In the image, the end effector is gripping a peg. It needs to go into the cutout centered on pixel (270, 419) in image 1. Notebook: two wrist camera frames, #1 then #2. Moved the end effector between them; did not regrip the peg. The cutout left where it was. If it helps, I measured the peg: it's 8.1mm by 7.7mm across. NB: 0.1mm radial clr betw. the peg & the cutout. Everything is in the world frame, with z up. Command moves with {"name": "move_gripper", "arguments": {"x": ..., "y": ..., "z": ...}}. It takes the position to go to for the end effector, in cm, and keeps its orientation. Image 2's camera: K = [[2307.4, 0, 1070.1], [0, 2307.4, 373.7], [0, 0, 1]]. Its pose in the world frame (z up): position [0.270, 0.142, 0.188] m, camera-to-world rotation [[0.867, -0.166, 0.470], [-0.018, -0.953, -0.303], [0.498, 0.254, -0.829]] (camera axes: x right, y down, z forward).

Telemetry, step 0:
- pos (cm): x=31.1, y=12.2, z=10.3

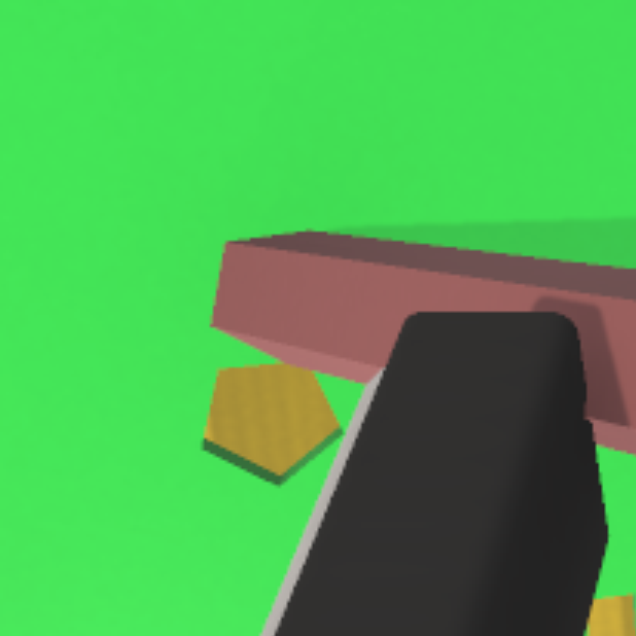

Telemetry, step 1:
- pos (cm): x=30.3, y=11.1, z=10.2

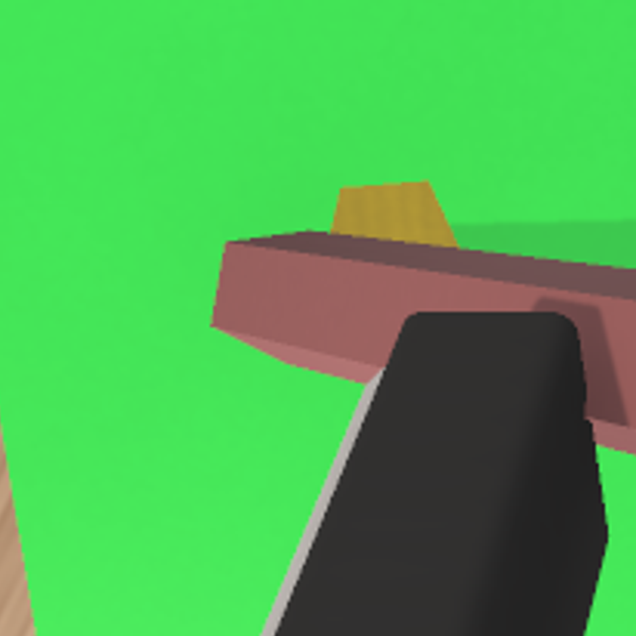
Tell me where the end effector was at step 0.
x=31.1, y=12.2, z=10.3
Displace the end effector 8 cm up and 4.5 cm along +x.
{"name": "move_gripper", "arguments": {"x": 34.8, "y": 11.1, "z": 18.2}}
